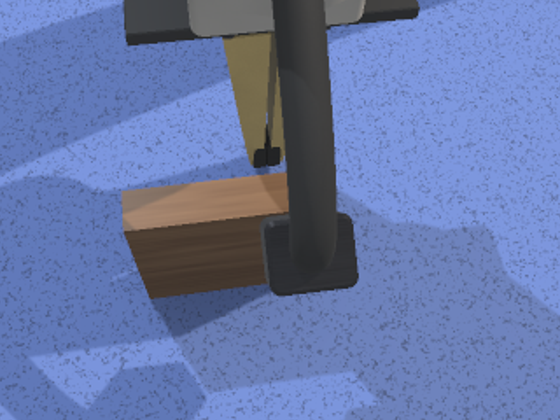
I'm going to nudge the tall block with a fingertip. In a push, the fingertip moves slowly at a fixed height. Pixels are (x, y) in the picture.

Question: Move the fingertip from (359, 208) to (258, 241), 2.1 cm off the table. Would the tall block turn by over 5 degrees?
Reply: No
